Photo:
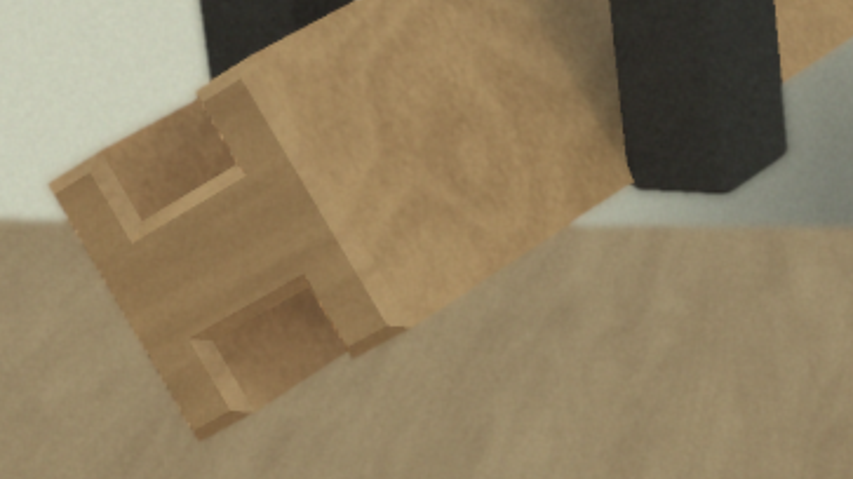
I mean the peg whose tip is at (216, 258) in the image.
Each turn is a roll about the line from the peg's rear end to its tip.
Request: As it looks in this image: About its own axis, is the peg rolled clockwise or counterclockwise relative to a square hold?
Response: counterclockwise
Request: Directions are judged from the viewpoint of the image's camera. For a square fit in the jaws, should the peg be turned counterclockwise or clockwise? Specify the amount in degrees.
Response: 28.1° clockwise
